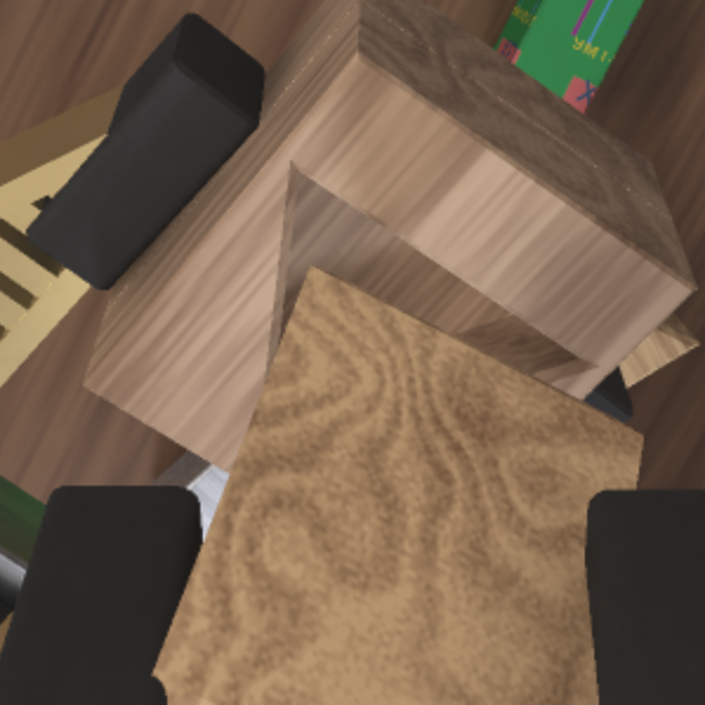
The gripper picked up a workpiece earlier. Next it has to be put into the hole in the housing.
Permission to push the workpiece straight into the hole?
Not yet. Swing the workpiece's back end 15° right and 18° to the near side, pivoting on its leading end. Twist it 11° clockwise, as seen from its back end. Move the workpiece 4.4 mm left and 6.7 mm to the far side. Then guide it straight in.
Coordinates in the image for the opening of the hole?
(380, 340)
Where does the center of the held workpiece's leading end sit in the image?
(435, 386)
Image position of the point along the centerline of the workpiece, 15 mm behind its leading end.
(386, 560)
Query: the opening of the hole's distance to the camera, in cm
12.9 cm
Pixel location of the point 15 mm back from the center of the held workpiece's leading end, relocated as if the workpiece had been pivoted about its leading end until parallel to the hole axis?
(443, 523)
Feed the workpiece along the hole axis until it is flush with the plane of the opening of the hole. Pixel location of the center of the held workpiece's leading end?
(429, 276)
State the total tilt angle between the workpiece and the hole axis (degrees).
23
